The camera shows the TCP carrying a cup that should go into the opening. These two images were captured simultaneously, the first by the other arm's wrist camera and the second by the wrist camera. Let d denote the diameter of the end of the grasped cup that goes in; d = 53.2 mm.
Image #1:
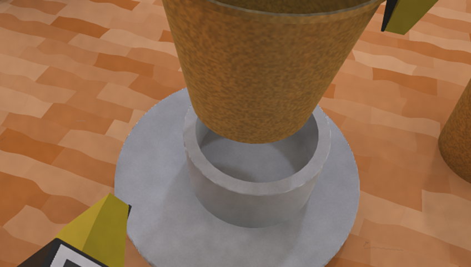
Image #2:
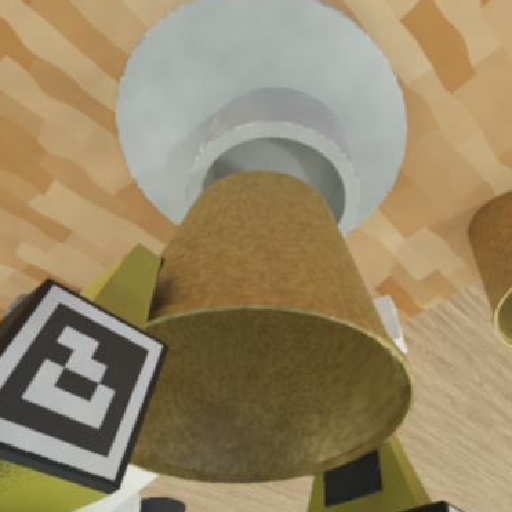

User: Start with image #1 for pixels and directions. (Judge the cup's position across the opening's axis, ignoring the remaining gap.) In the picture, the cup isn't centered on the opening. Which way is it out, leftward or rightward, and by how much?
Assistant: Leftward, 4 mm

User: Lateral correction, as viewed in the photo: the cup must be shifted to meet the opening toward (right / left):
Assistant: Right

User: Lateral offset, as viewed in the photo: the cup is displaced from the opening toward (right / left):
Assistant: Left
